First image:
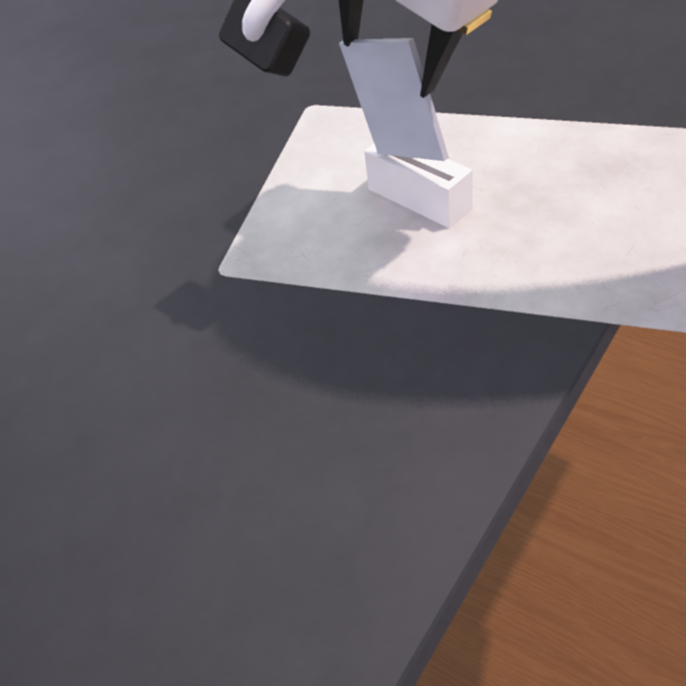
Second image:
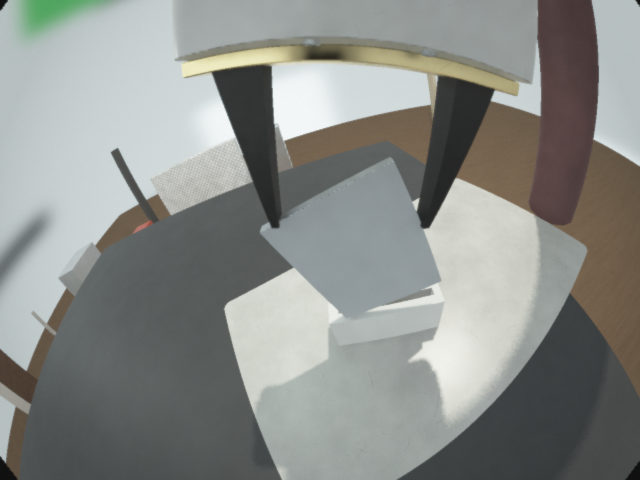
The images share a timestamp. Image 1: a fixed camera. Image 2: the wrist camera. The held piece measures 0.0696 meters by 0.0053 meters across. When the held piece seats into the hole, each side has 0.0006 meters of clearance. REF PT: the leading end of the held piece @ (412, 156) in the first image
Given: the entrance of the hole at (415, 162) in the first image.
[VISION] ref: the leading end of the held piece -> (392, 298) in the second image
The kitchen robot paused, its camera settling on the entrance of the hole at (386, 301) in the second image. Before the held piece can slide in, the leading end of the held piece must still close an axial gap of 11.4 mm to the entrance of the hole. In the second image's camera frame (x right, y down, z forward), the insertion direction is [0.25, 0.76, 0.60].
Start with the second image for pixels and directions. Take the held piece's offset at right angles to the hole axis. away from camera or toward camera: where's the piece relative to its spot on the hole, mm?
toward camera, 6.1 mm
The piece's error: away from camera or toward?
Toward the camera.
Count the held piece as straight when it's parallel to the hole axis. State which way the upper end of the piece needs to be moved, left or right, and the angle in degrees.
Right, 17 degrees
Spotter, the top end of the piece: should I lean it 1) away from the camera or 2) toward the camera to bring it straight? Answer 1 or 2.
1
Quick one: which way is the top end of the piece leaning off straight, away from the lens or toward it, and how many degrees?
Toward the lens, 2°
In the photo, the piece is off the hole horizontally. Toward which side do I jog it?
The left side
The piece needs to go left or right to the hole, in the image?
Left
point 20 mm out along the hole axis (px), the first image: (413, 140)
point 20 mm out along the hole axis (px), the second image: (384, 284)
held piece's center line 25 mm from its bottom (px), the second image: (378, 278)
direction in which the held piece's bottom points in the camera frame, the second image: [0.53, 0.67, 0.53]
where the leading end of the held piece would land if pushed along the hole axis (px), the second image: (392, 307)
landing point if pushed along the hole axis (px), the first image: (413, 168)
